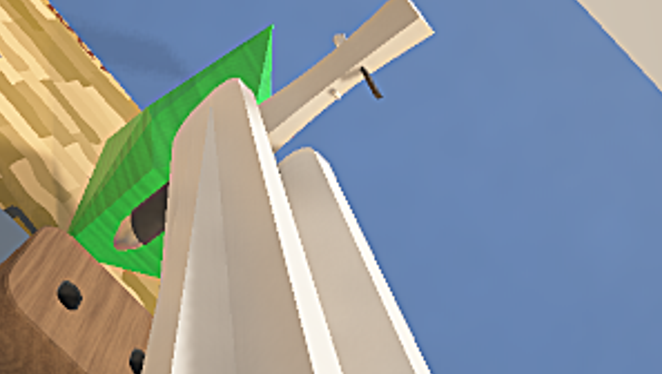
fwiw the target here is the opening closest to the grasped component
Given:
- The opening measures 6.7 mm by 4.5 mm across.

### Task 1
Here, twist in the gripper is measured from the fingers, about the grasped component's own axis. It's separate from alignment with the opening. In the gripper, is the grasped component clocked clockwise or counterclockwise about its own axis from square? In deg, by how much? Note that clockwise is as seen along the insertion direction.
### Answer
Counterclockwise, 17 degrees
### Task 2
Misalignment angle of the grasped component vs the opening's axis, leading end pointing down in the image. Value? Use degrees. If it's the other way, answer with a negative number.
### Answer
-3
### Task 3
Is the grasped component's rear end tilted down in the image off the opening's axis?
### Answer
Yes
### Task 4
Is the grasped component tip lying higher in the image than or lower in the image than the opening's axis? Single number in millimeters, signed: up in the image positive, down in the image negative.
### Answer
1
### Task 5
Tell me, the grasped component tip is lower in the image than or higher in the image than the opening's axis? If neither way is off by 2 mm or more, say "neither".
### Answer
neither
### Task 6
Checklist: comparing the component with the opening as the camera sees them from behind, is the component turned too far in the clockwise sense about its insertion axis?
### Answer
No
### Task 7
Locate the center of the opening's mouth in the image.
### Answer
[69, 295]
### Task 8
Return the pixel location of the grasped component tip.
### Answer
[116, 244]
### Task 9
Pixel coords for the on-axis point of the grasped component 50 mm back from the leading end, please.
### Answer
[343, 67]
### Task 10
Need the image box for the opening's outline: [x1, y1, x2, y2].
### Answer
[58, 282, 80, 309]
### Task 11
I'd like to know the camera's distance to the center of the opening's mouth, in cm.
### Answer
15.5 cm
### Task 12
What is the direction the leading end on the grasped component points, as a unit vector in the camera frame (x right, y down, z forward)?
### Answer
[-0.72, 0.60, 0.34]
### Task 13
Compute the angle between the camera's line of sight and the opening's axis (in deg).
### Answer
57 degrees
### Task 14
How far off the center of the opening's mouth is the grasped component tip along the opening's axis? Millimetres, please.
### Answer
14 mm
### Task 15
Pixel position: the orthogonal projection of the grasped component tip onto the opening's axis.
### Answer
[122, 250]
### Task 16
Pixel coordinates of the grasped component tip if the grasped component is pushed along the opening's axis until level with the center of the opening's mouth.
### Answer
[64, 290]
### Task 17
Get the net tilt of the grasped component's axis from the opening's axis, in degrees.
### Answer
3 degrees
